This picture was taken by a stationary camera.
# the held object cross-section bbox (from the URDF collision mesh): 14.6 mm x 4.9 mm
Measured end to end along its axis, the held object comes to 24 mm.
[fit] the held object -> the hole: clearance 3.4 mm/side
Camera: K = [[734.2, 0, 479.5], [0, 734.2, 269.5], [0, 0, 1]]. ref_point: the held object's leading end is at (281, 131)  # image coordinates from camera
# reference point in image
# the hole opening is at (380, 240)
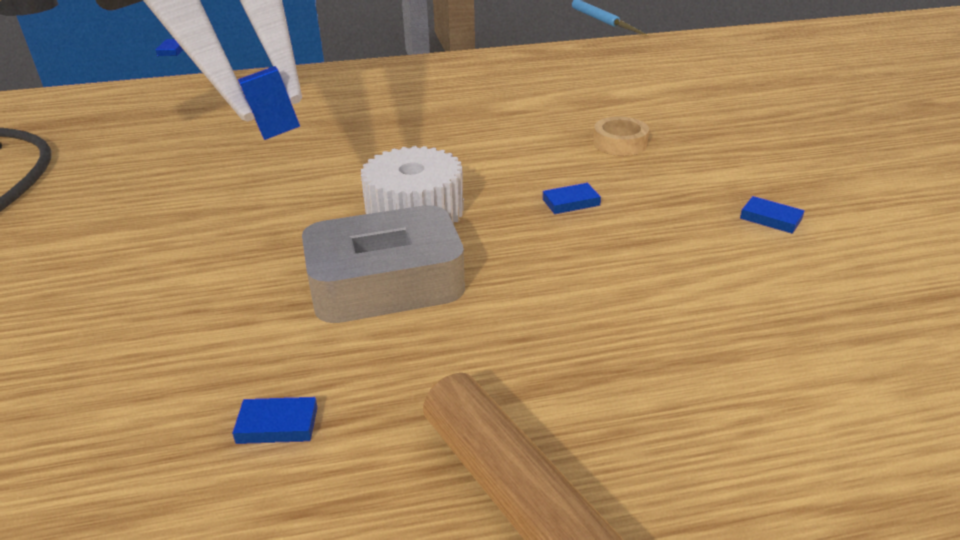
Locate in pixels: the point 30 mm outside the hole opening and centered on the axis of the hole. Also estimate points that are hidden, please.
(372, 171)
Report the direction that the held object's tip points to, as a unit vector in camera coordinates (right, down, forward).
[0.19, 0.76, 0.63]
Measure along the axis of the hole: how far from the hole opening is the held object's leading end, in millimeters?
38.1 mm
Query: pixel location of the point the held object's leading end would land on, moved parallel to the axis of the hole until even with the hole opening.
(297, 217)
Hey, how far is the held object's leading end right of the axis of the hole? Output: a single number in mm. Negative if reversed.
-31.0
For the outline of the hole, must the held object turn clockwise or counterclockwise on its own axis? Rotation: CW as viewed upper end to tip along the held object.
Clockwise
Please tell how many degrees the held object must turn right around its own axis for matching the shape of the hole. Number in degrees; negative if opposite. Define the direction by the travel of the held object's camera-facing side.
-9
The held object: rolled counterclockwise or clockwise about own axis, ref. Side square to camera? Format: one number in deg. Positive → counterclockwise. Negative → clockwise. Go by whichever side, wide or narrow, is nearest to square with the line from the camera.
3
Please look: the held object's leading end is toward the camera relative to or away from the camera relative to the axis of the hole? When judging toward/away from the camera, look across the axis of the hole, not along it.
Away
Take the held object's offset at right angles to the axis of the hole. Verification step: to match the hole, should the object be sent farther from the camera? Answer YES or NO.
NO
